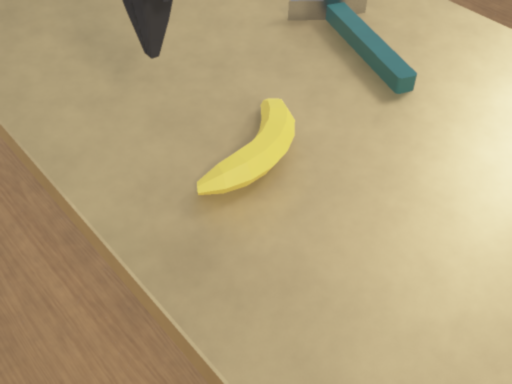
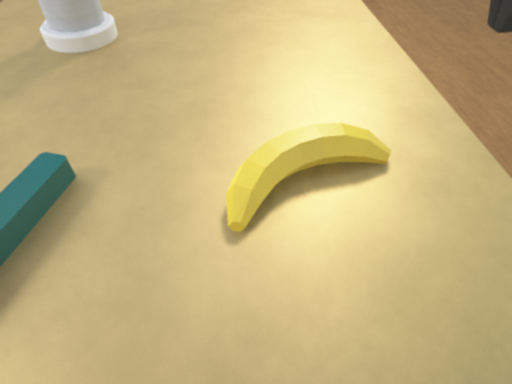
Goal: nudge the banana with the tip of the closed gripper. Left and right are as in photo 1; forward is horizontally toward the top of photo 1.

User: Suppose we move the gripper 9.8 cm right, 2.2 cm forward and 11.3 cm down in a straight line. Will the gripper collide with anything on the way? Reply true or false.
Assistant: true
